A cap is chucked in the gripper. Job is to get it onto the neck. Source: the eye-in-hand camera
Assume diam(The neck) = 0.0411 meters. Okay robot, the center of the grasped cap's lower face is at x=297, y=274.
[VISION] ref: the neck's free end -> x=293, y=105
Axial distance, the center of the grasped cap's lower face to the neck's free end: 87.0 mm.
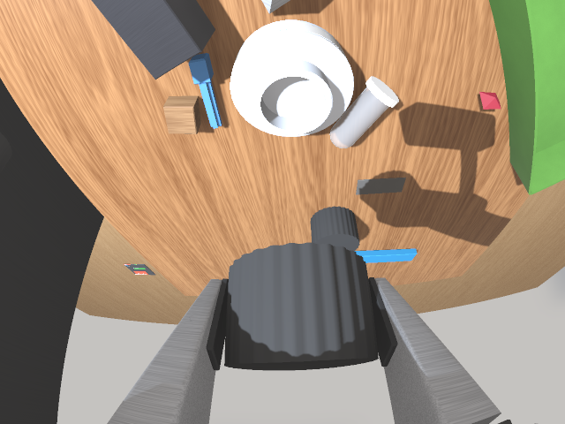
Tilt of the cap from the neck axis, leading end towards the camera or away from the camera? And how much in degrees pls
2° towards

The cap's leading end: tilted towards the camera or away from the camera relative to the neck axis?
towards
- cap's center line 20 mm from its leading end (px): x=300, y=332
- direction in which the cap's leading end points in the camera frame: [-0.02, -0.83, 0.56]
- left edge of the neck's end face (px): x=255, y=107
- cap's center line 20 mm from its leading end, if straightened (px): x=299, y=331
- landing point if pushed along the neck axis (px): x=291, y=120

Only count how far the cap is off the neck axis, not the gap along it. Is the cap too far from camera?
Yes

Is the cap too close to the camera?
No.
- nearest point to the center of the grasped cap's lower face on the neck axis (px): x=301, y=262
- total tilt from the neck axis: 2°
